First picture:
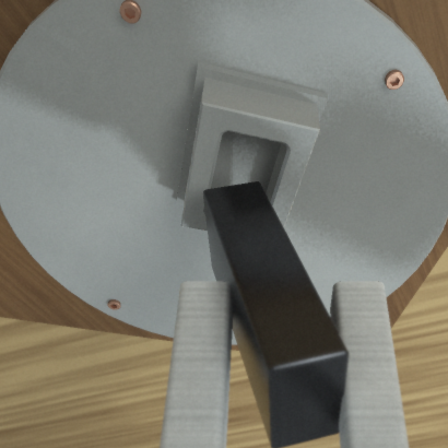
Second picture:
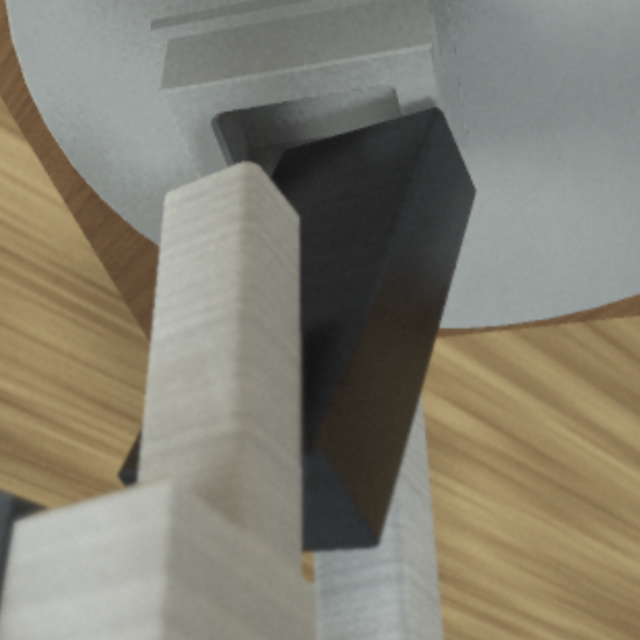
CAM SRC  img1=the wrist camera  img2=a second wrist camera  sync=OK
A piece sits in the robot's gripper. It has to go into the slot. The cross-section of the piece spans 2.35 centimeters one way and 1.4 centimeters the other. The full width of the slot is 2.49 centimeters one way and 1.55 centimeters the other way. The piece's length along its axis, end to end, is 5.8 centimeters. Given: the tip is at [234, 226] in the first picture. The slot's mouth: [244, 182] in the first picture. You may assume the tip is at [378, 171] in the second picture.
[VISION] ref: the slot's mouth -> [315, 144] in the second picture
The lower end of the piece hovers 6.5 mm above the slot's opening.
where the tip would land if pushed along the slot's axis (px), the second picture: [378, 137]

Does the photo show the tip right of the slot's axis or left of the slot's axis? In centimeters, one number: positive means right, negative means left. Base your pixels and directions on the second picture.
0.87

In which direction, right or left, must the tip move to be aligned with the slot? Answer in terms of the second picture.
left

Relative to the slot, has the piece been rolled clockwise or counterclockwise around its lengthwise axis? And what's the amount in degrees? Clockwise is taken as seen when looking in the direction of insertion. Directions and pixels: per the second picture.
counterclockwise, 15°
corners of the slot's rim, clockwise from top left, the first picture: [222, 131], [288, 146], [263, 225], [205, 214]
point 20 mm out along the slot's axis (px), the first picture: [242, 238]
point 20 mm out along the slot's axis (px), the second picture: [311, 254]
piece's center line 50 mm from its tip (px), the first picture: [294, 371]
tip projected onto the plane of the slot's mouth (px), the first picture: [235, 209]

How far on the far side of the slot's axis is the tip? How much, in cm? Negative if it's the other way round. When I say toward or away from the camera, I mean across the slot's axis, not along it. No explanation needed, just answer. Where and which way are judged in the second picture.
-0.14

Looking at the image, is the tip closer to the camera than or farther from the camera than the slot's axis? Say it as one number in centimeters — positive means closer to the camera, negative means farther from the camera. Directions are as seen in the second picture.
0.14

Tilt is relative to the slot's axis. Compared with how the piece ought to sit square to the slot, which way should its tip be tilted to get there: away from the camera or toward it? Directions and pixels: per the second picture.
Toward it

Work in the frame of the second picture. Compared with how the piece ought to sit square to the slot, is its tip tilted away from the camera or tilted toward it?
Away from the camera
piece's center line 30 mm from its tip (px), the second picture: [320, 318]
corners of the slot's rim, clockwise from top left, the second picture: [213, 117], [394, 87], [412, 170], [244, 195]

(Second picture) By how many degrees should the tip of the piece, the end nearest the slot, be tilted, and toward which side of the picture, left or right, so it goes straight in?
14° to the left

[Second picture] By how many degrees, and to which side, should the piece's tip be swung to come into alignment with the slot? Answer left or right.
14 degrees, left

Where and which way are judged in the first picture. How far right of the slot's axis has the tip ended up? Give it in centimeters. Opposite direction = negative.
-0.20

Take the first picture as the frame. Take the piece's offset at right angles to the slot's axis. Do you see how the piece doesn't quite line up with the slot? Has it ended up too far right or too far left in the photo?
It's ended up too far left.
